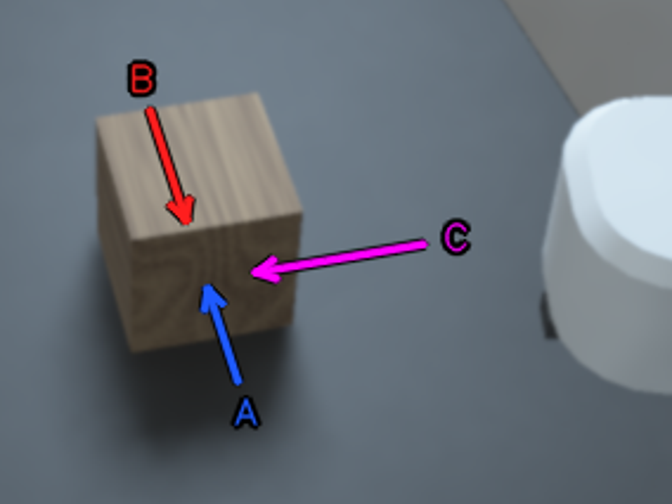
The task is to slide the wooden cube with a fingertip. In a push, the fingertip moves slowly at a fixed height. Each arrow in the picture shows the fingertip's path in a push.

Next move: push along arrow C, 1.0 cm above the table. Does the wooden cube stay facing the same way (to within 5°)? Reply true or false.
false
